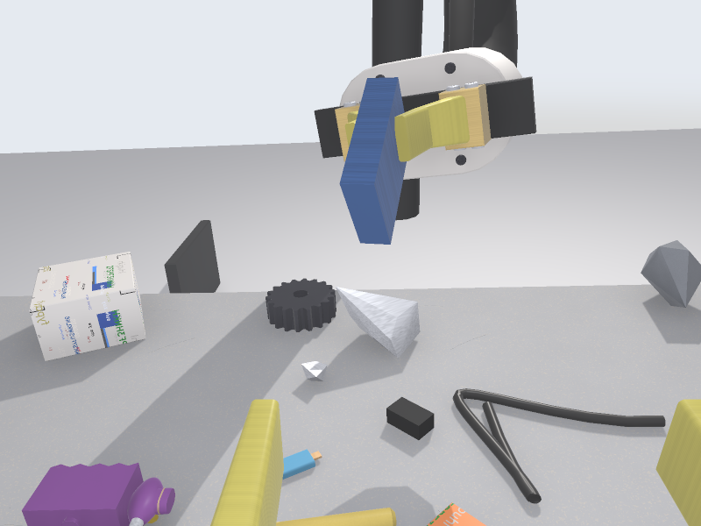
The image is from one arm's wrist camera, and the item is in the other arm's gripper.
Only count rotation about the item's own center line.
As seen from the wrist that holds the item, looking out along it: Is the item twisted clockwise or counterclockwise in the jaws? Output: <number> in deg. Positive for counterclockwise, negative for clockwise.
9.8
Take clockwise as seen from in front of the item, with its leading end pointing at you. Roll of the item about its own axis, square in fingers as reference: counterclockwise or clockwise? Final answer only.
clockwise
